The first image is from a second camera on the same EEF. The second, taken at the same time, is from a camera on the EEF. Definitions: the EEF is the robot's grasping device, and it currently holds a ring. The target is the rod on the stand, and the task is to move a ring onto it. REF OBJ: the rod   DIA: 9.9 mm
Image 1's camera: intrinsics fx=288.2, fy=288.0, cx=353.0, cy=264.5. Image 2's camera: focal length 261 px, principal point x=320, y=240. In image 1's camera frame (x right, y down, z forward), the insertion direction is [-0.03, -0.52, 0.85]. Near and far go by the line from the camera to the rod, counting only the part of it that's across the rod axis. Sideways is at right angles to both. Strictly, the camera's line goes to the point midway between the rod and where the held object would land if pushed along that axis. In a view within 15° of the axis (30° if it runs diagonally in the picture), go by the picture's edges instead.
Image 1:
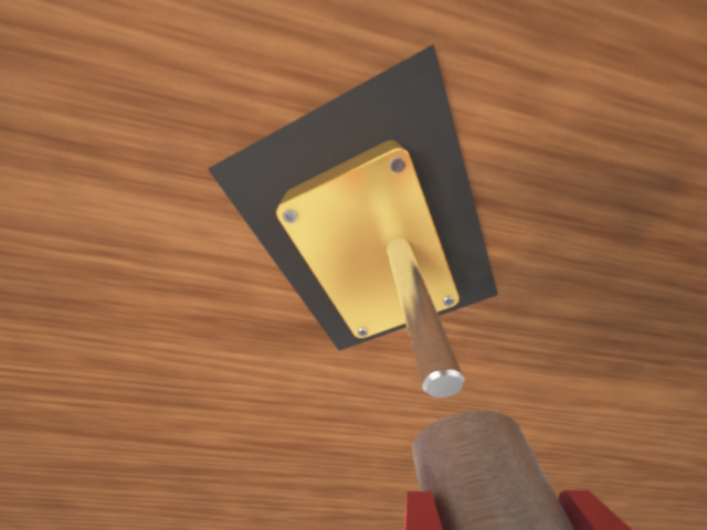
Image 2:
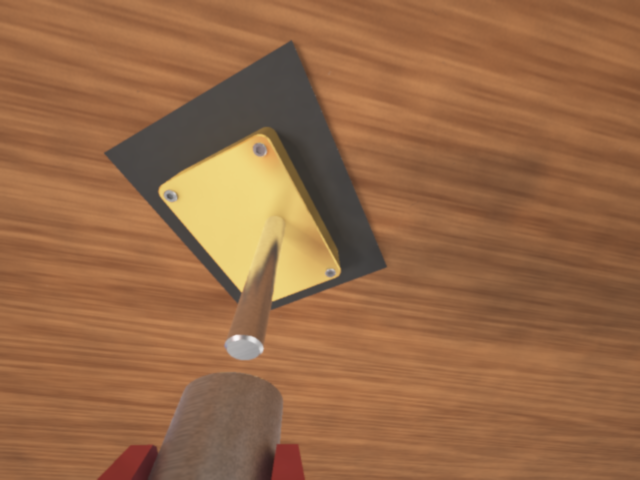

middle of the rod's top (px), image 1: x=444, y=386
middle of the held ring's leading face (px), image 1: x=465, y=441
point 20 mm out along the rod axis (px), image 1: x=478, y=487
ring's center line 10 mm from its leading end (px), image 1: x=486, y=503
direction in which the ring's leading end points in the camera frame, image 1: [-0.03, -0.52, 0.86]
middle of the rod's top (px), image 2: x=243, y=350
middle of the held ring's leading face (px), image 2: x=234, y=399
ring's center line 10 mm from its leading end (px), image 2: x=221, y=455
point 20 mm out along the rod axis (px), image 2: x=220, y=441
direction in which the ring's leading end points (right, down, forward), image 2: [-0.03, -0.52, 0.86]
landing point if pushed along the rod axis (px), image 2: x=246, y=351
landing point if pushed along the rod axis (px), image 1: x=446, y=387

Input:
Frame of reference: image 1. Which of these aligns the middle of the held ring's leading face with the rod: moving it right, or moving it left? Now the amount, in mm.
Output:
0.4 mm left

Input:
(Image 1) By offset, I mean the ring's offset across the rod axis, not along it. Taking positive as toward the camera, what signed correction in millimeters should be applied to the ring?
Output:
+0.7 mm

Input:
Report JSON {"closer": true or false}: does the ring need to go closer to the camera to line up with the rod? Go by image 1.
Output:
{"closer": true}

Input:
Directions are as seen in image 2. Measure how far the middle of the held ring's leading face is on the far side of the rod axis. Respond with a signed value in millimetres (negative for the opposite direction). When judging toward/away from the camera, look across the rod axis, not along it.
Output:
0.3
